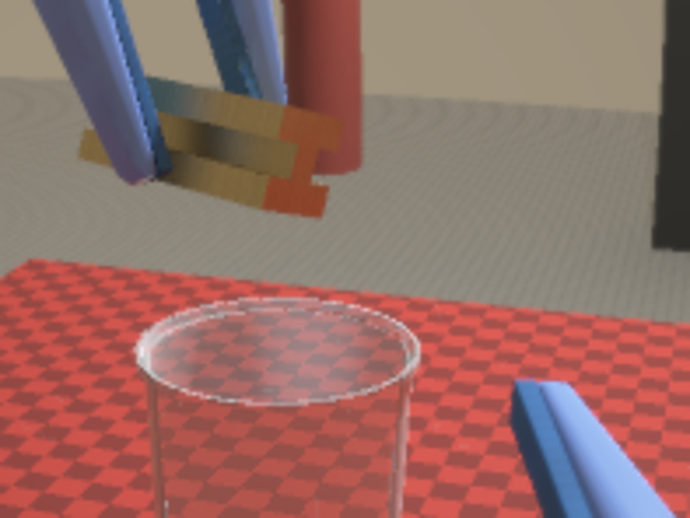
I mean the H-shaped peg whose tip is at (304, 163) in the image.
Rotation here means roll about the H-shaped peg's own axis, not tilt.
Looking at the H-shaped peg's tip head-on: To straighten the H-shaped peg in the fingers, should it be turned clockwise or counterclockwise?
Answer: Counterclockwise

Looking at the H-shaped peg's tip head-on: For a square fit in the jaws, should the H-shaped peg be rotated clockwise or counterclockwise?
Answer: Counterclockwise
